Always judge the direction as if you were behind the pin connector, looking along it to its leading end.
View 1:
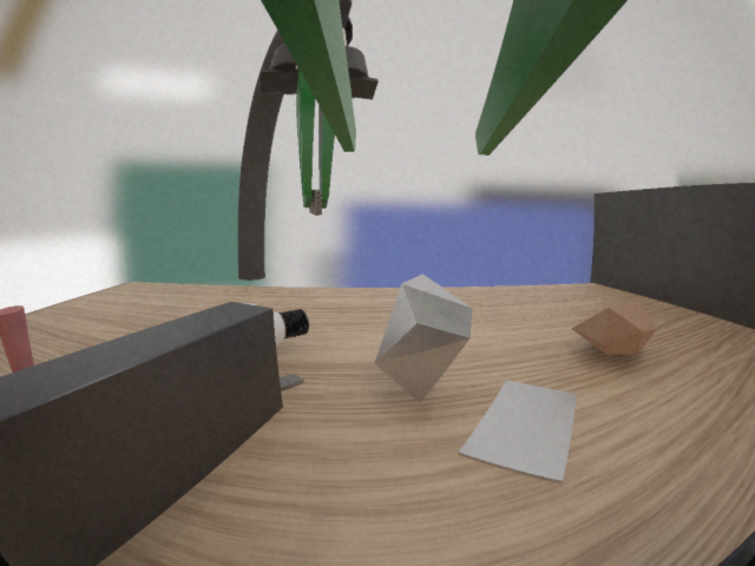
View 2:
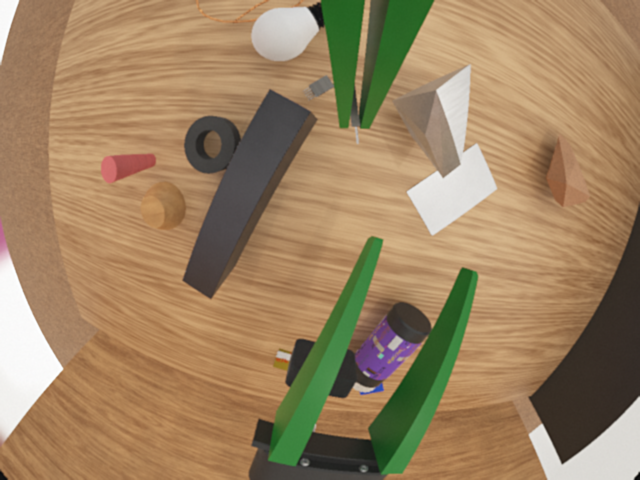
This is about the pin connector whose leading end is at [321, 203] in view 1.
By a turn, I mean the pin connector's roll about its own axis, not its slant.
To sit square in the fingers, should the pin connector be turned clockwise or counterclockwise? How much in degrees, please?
counterclockwise, 5.6°

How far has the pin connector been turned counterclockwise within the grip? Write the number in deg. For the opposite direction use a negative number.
-5.6
